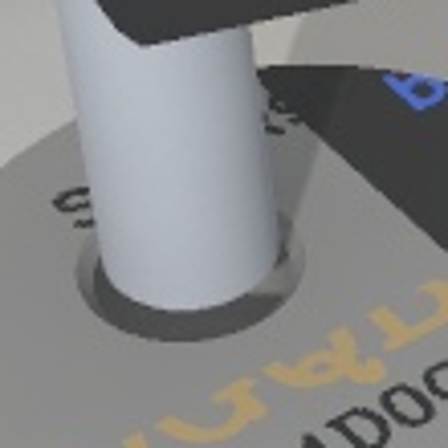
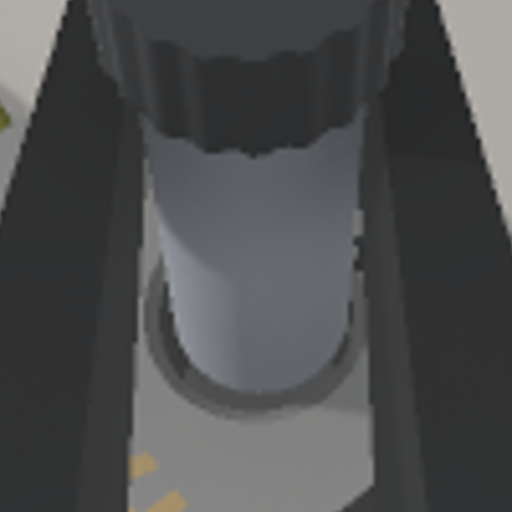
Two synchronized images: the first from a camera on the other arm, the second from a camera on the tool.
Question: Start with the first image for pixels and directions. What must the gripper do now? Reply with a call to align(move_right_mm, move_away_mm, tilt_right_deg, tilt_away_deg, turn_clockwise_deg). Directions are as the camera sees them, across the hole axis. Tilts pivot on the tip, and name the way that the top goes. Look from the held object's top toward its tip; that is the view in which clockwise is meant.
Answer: align(-0.2, -0.5, 1, 0, 0)
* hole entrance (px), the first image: (191, 263)
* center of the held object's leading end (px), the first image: (192, 257)
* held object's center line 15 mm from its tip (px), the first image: (172, 134)
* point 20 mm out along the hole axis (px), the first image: (168, 98)
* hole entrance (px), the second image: (255, 311)
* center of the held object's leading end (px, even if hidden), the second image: (261, 311)
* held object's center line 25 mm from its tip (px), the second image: (257, 210)
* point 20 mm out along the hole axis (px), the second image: (250, 236)
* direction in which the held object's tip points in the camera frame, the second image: [-0.01, 0.46, 0.89]
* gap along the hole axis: 0.3 mm
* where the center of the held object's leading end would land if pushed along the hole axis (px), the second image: (261, 312)
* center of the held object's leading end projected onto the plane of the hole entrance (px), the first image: (192, 259)

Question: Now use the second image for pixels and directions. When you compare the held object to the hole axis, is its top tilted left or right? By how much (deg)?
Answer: 0.3 deg right

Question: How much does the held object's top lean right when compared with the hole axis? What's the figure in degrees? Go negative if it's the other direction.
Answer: 0.3
